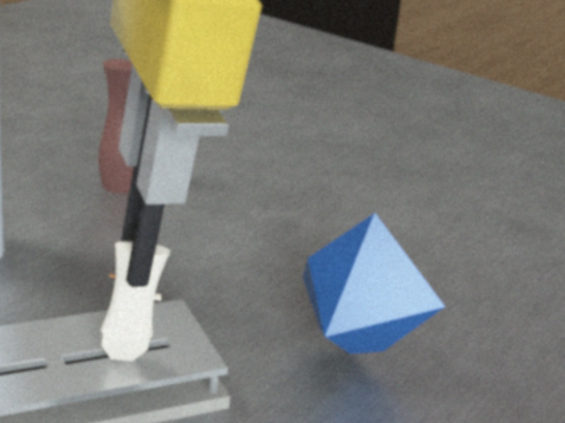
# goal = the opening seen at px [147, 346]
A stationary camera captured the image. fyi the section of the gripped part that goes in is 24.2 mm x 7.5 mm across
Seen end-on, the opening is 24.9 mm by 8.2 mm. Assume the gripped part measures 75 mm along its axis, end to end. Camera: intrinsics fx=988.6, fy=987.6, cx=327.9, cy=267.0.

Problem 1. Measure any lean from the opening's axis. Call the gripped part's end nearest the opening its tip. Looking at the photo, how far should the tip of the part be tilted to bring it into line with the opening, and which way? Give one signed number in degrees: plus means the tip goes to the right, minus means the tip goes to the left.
7°

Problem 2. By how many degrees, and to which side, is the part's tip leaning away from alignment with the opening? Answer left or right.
7 degrees, left

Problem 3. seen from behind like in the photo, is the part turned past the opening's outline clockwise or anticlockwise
clockwise

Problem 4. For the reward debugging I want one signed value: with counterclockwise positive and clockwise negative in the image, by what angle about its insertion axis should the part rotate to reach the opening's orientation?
16°

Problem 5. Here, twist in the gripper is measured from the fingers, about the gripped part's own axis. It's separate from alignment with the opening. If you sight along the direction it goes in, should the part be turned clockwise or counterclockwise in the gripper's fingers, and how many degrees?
Counterclockwise, 16 degrees

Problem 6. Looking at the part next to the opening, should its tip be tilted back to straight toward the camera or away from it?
Its tip should be tilted back toward the camera.

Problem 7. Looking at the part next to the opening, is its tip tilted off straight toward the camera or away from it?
Its tip is tilted off away from the camera.

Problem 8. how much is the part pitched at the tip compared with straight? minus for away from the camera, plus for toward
-8°

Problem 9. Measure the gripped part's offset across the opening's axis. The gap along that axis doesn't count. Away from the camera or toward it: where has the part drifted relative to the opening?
Toward it

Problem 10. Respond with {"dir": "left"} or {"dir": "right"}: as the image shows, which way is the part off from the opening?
{"dir": "left"}
